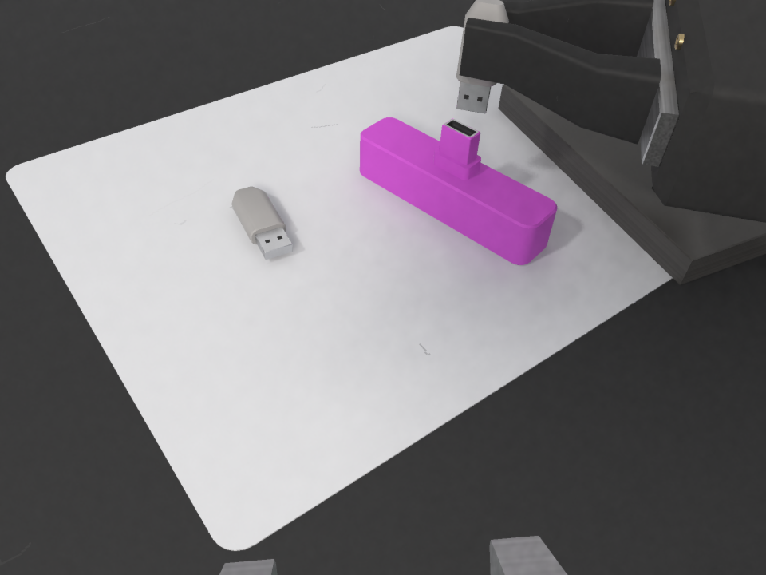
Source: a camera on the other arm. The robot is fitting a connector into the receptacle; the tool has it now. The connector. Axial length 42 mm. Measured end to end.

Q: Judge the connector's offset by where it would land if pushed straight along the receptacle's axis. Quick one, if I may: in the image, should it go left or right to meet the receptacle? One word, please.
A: left
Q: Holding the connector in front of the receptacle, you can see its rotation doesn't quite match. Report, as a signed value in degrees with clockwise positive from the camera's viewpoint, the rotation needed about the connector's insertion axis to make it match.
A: +29 degrees
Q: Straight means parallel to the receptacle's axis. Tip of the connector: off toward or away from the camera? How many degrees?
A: Toward, 6°
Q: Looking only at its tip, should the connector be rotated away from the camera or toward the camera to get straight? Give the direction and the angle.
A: Away from the camera, 6°
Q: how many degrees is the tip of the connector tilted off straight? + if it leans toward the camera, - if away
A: +6°
